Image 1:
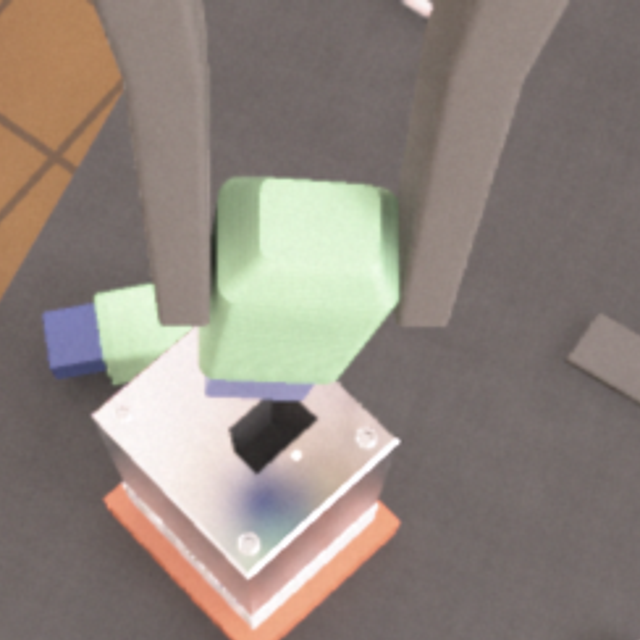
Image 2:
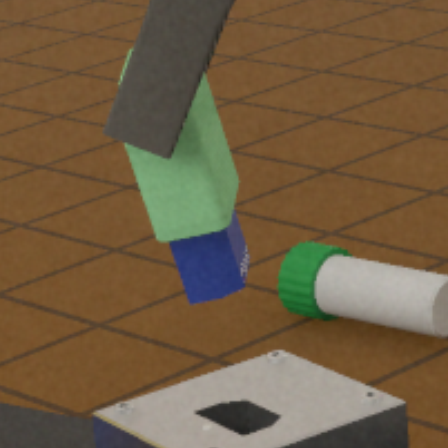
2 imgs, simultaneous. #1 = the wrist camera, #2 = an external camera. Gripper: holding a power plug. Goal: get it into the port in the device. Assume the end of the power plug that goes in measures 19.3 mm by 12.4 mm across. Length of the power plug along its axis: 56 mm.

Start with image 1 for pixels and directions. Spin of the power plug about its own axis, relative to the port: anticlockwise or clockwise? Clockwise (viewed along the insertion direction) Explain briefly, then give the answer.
Across its lower end, its midline runs from (204, 365) to (303, 369)
Matched to the port, that would run from (217, 399) to (290, 335)
So it's rolled about 43° clockwise
=> Clockwise
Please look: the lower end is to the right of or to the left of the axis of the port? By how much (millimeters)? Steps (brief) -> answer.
Lower end at (254, 367), port at (268, 428)
Gap along the axis ≈ 32.3 mm
Pushed straight in, it lands at (257, 436)
Its miss has a component of 12.0 px to the left
Scale that way ≈ 4.31 px/mm
Offset = 12.0 / 4.31 = 2.8 mm
=> 2.8 mm left
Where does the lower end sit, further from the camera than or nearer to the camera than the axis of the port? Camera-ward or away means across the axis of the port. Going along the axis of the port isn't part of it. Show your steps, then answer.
Image 1: lower end at (254, 367), port at (268, 428)
Image 2: lower end at (221, 278), port at (240, 416)
Let g be the gap along the axis, d the offset away from image 1's camera, and s the offset to the right in image 1
s ≈ -2.8 mm
In image 1 it looks 11.5 mm out along the axis: 0.41 g + 0.91 d + 0.02 s = 11.5
In image 2 it looks 31.0 mm out along the axis: 0.92 g - 0.06 d - 0.38 s = 31.0
Solving: g = 32.4 mm, d = -1.9 mm
=> Nearer
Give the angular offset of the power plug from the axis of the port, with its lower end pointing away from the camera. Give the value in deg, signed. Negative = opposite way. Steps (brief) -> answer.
Lower end at (254, 367)
50 mm back along its center line: (310, 244)
If it were straight, that would be at (246, 181)
The difference has a component of 58.5 px nearer to the camera
At about 6.67 px/mm, that's 58.5 / 6.67 = 8.8 mm
Its upper end leans asin(8.8 / 50) = 10° that way, so its lower end points further from the camera
=> 10
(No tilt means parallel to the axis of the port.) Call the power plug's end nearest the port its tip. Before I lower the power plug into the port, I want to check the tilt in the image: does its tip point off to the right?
No
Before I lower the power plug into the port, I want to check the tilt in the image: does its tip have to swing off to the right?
Yes
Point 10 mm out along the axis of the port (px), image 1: (268, 409)
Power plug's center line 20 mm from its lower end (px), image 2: (195, 201)
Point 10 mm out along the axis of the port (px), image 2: (237, 375)
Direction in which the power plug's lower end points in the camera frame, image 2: [0.32, 0.84, 0.43]
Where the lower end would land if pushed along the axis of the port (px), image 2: (233, 411)
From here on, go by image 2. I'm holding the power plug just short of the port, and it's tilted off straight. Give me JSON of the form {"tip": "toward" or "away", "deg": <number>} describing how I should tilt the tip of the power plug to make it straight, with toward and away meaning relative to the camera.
{"tip": "toward", "deg": 8}
